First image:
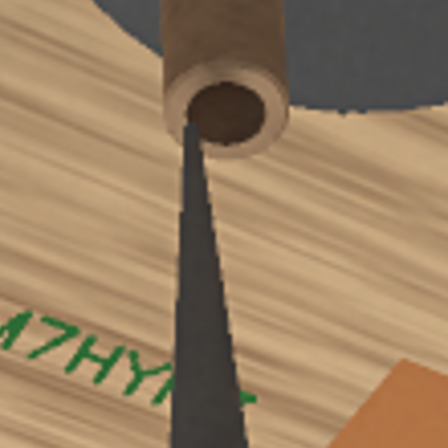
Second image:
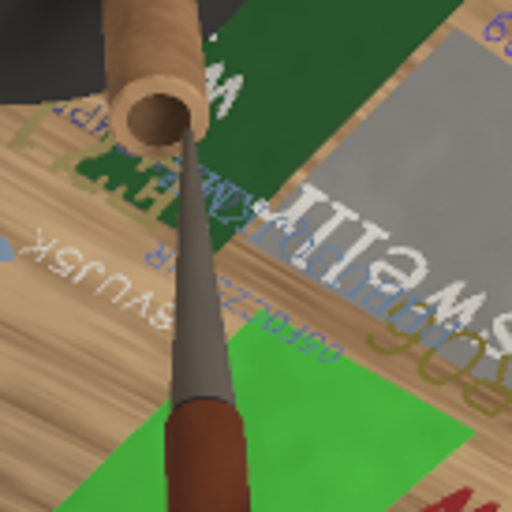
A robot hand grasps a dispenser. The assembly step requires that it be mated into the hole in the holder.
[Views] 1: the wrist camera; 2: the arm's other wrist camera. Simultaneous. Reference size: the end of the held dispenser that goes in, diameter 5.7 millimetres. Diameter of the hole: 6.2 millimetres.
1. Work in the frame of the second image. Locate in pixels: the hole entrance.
(159, 120)

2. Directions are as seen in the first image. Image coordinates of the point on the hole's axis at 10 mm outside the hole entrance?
(229, 199)

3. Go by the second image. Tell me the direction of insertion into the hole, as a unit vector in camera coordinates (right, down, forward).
[-0.09, -0.68, 0.73]

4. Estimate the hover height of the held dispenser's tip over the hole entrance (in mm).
1.6 mm

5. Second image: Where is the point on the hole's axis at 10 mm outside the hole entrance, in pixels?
(164, 183)

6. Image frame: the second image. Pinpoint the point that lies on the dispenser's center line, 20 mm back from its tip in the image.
(195, 270)

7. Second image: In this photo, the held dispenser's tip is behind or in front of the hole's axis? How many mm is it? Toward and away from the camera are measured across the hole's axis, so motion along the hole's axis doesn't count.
behind, 0.6 mm

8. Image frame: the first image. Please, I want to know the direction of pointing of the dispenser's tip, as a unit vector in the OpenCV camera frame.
[-0.06, -0.70, 0.71]

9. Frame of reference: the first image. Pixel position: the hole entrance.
(226, 114)

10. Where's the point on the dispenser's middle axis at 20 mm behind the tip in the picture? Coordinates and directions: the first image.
(200, 300)

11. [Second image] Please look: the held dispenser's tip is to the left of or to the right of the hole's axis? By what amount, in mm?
right, 2.6 mm

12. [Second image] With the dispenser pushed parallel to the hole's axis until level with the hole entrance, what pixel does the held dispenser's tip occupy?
(186, 123)

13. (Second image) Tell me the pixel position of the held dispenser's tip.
(187, 132)

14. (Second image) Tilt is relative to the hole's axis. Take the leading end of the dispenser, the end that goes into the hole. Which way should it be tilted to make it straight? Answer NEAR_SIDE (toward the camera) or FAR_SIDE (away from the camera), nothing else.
FAR_SIDE

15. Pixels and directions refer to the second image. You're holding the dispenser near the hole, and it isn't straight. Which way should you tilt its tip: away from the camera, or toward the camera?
away

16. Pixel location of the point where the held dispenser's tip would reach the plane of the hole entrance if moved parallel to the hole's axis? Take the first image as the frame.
(191, 114)

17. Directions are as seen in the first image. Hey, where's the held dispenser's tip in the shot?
(191, 128)

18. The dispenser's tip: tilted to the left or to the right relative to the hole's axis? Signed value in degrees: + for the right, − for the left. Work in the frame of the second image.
+2

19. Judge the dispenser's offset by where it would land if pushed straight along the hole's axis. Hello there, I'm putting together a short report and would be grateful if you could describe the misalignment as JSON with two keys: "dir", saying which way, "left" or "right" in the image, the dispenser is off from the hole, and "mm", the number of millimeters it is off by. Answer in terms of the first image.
{"dir": "left", "mm": 2.7}

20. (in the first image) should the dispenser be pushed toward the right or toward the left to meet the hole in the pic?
toward the right
